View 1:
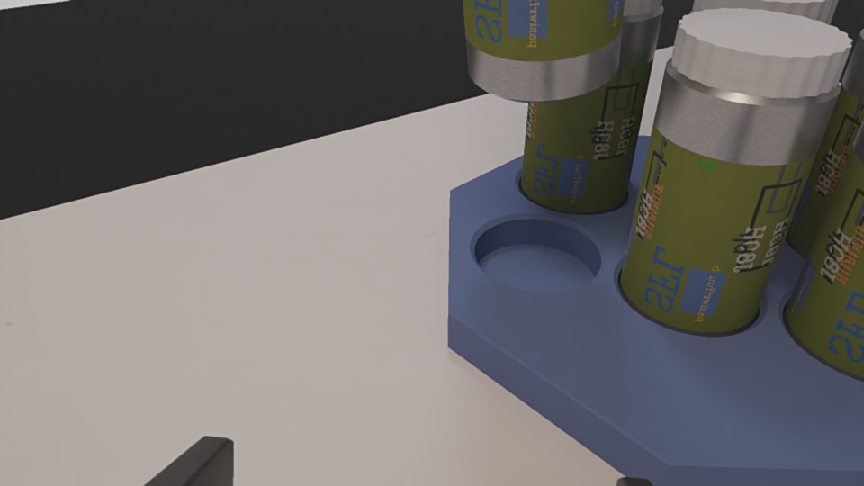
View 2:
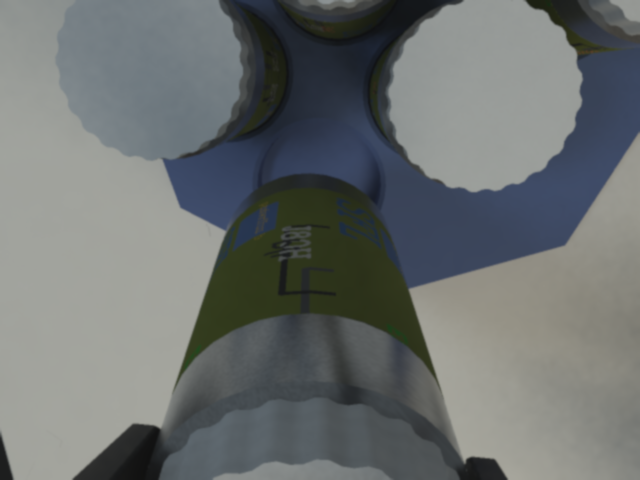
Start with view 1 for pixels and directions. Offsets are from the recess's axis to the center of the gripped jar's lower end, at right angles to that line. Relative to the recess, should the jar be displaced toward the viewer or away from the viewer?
Away from the viewer
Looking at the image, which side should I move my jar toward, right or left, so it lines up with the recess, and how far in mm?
Right, 5.9 mm
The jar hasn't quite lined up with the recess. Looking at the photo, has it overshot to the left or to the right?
It has overshot to the left.
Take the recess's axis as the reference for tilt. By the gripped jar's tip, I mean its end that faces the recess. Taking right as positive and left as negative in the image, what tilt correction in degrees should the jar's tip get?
-5°
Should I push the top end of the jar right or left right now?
Right
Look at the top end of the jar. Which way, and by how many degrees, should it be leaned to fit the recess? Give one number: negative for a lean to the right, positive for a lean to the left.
-5°
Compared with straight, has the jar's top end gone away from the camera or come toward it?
Toward
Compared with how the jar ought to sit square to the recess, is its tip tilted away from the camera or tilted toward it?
Away from the camera
